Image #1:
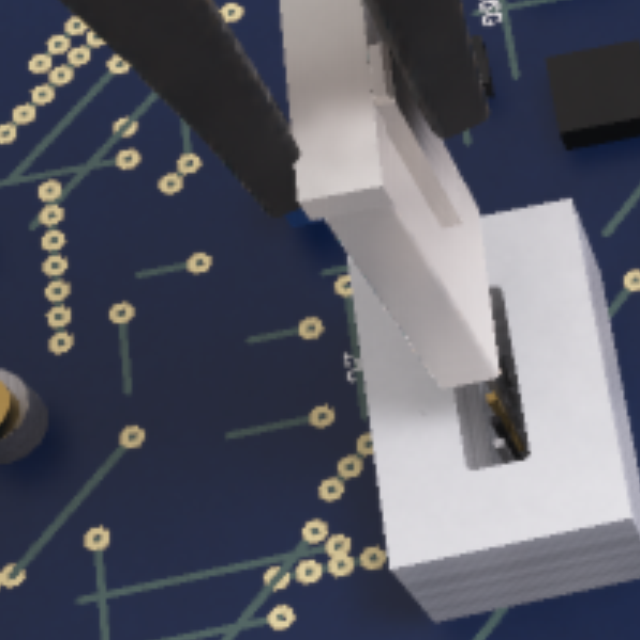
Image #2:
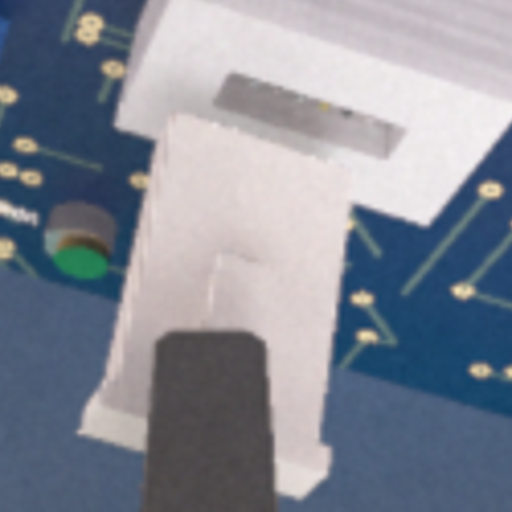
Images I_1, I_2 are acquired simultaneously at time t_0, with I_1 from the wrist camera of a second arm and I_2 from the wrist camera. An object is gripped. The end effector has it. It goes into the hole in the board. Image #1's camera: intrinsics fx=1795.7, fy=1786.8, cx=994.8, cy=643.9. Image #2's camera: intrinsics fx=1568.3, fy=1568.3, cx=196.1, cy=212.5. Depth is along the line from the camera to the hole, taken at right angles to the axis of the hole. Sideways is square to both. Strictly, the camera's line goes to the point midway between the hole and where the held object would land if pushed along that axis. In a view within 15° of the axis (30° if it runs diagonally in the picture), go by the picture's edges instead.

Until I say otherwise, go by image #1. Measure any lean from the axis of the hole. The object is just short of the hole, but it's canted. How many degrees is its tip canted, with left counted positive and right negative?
-2°
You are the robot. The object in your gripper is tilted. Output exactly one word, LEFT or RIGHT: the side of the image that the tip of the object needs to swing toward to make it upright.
LEFT
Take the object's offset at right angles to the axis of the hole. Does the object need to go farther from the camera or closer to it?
Closer to the camera, by 4 mm.
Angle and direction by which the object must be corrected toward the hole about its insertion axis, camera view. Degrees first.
2° counterclockwise
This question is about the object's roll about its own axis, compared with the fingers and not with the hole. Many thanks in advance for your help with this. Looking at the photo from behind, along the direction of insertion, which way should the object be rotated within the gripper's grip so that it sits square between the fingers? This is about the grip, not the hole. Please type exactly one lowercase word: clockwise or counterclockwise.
counterclockwise
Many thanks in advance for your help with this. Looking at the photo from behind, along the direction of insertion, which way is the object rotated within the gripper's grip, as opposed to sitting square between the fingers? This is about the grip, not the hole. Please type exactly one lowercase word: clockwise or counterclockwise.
clockwise
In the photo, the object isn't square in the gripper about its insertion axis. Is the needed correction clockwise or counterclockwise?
Counterclockwise
